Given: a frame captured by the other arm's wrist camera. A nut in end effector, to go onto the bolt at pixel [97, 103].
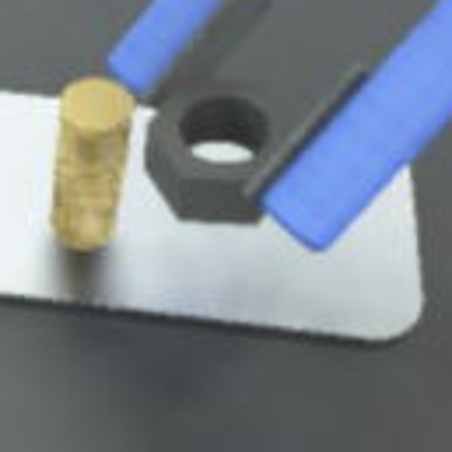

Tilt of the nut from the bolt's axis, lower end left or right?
right
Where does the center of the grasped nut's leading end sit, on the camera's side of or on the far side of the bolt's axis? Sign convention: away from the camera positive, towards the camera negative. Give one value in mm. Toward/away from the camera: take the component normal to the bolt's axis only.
-11.8
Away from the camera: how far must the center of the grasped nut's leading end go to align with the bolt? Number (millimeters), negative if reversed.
+11.8
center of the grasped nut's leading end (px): (219, 174)
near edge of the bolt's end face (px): (91, 129)
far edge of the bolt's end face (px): (103, 78)
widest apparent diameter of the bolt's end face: 73 px
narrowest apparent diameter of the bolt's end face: 52 px
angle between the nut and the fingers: 54 degrees
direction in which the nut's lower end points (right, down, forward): [0.11, 0.60, 0.79]
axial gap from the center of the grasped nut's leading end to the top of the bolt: 1.1 mm
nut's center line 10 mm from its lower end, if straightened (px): (231, 128)
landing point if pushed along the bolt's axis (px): (217, 179)
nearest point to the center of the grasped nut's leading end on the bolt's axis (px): (98, 98)
